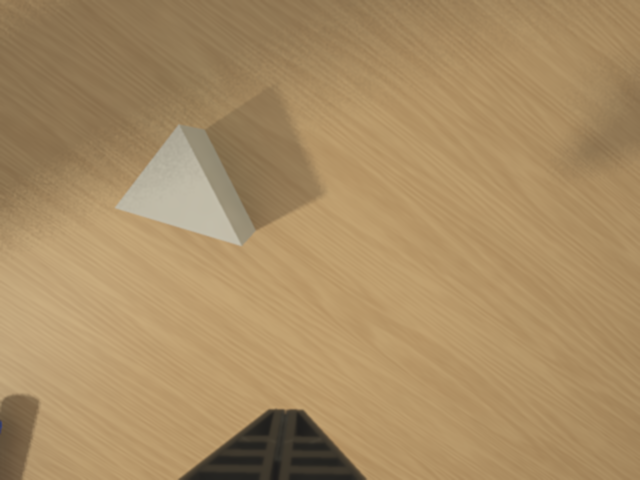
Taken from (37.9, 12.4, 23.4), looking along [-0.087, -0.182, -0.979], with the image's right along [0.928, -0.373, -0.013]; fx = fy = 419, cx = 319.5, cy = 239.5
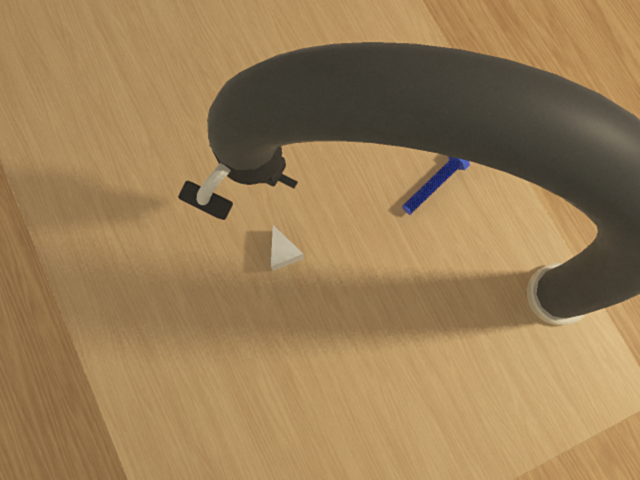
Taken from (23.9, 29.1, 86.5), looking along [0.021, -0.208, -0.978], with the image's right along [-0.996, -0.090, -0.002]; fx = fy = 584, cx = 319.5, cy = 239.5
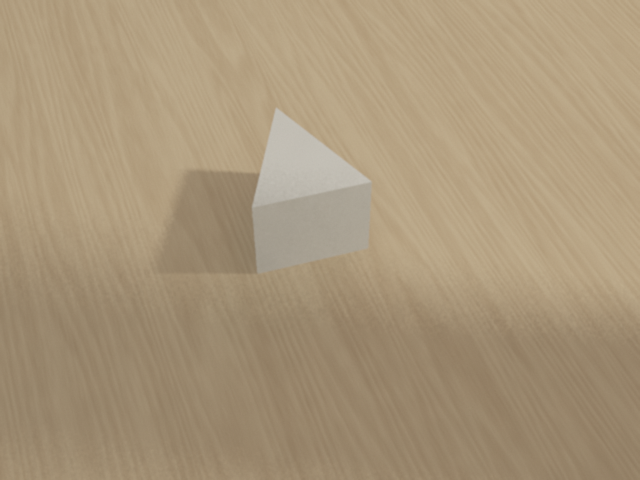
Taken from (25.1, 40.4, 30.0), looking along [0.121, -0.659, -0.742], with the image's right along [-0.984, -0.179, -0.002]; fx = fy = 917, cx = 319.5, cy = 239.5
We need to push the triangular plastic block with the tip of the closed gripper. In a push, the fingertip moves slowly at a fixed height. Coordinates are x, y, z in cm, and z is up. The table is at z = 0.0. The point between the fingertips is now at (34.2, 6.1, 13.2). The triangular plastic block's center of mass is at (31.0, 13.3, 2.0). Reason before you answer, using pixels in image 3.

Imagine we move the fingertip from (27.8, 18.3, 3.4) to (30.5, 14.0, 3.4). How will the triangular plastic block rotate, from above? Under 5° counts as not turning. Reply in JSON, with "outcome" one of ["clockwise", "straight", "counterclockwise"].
Center of mass: (300, 198)
Path: (356, 274) to (306, 187)
The line of the push goes through the center of mass.
That leaves almost no lever to turn it.
Answer: {"outcome": "straight"}
